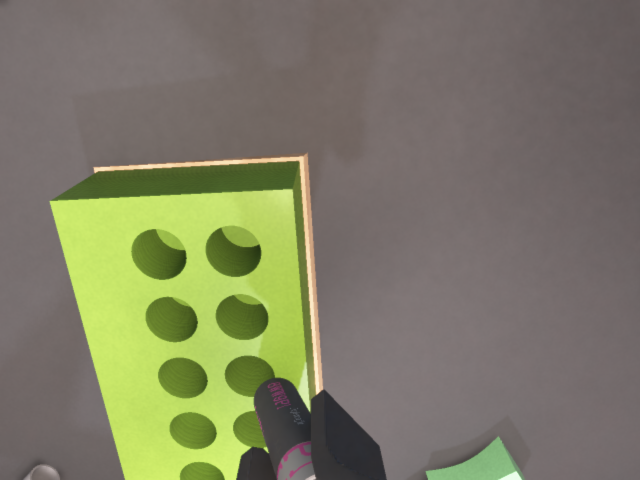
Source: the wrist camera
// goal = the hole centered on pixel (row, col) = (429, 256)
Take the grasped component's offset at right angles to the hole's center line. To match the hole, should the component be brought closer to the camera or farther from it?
Farther
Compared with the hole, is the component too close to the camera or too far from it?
Too close
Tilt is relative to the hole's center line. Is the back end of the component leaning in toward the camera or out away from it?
toward
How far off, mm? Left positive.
-3.2 mm
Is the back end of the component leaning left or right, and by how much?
Right, 12°
